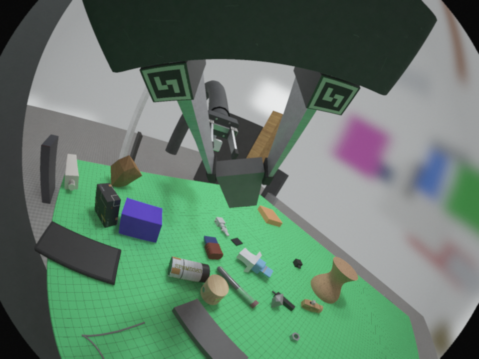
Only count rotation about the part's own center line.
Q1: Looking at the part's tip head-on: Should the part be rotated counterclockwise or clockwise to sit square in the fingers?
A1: Counterclockwise
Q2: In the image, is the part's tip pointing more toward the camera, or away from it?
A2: Away
